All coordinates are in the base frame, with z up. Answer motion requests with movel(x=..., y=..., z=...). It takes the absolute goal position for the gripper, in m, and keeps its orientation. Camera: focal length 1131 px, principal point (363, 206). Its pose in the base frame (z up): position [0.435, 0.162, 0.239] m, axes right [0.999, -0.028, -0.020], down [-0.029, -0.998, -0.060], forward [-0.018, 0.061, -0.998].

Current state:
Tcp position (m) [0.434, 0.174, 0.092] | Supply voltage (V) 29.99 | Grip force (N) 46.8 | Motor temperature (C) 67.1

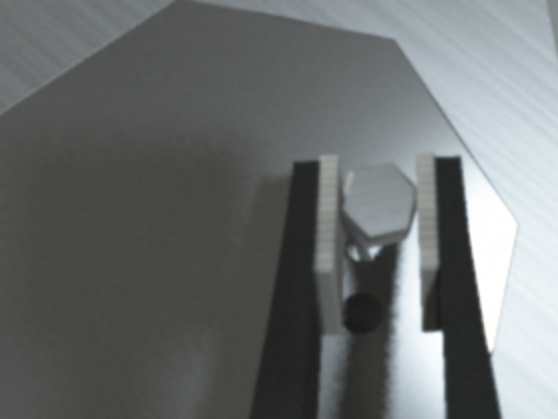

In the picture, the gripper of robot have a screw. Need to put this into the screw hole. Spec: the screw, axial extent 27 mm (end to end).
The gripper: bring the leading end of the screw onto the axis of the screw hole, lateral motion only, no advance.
movel(x=0.433, y=0.163, z=0.092)
